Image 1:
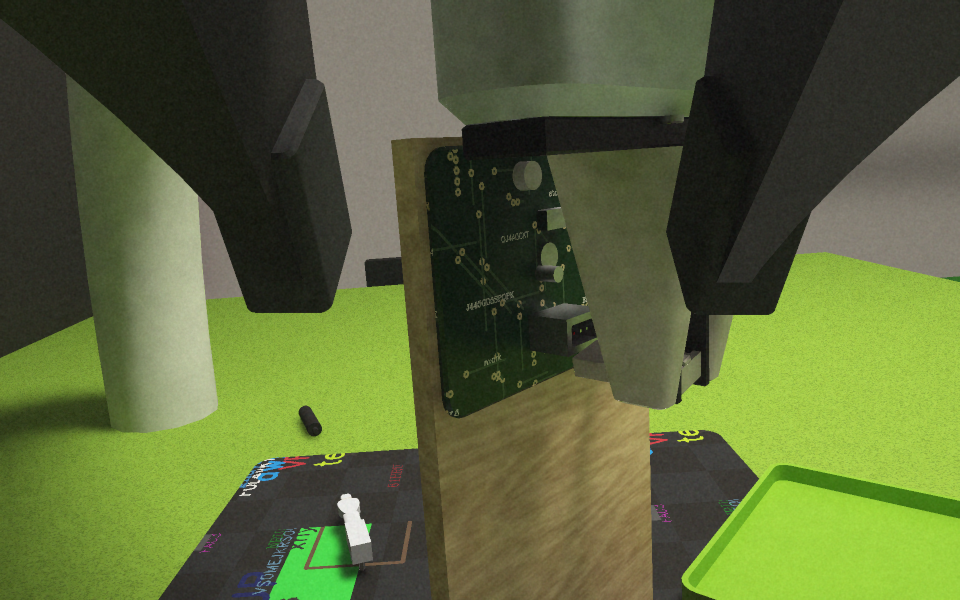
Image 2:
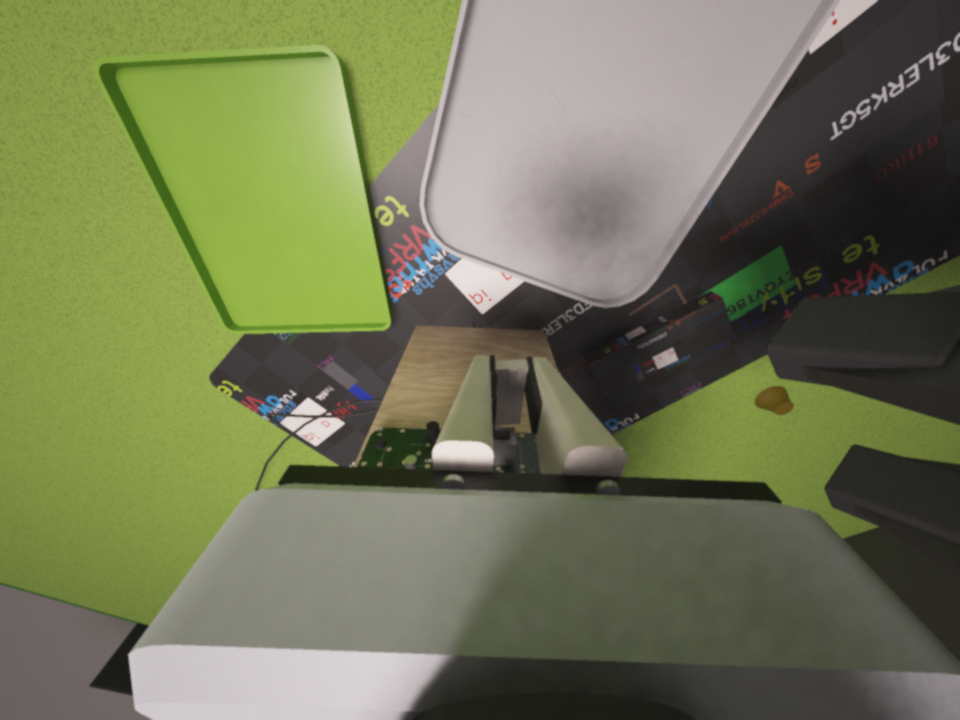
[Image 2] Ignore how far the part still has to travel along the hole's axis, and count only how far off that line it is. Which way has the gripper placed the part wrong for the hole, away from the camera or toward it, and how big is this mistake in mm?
Away from the camera, 6.3 mm.
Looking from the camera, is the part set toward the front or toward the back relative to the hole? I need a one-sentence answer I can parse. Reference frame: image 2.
It is set toward the back.
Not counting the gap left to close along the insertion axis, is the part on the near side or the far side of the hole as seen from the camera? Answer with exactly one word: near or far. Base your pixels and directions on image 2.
far
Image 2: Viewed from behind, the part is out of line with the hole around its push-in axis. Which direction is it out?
Counterclockwise
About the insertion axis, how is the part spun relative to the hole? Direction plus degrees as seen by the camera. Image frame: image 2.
CCW 10°
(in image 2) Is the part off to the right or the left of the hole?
It's off to the right.
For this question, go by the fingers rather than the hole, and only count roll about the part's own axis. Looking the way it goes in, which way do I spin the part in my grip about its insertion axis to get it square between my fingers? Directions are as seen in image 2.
Clockwise
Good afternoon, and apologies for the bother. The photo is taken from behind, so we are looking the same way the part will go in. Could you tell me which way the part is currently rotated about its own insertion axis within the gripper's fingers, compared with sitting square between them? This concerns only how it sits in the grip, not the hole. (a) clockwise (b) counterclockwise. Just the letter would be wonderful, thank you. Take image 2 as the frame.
b
